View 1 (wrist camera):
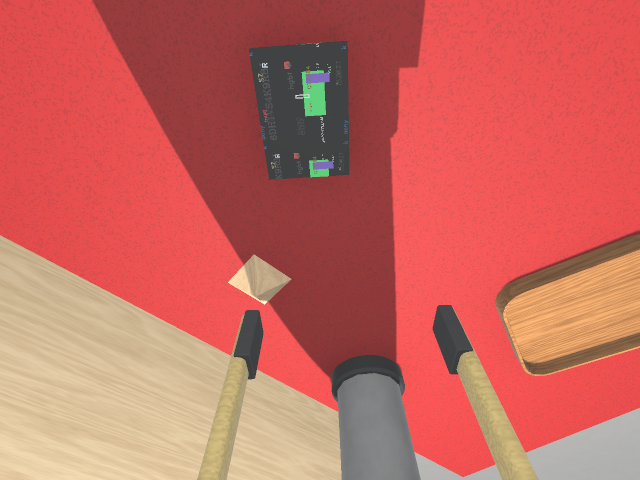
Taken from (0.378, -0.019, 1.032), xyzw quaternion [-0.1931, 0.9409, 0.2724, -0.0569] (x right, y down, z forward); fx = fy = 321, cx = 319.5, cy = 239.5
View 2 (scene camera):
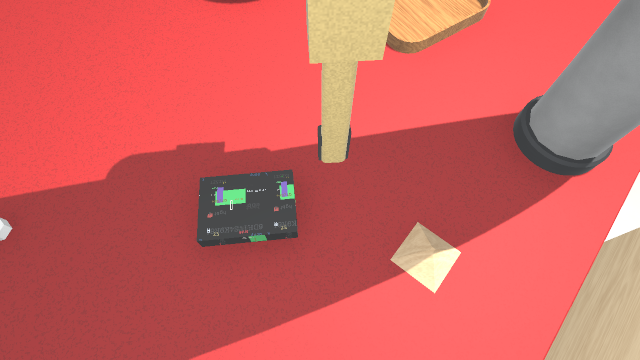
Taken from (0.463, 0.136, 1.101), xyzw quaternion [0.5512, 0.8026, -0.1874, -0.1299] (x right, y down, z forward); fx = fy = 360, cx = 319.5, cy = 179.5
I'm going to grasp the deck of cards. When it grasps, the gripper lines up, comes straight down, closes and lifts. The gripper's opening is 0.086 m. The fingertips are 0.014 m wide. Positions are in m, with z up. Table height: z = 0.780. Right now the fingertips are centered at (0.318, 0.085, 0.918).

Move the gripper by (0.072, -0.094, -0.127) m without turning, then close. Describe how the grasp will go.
It's held firmly, and lifts cleanly.

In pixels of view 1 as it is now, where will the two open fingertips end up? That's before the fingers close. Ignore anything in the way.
(229, 48) and (362, 43)

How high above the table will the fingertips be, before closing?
0.011 m

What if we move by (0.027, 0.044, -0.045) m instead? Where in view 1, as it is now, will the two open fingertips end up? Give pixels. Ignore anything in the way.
(212, 302) and (341, 299)

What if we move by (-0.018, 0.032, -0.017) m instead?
(277, 343) and (420, 340)
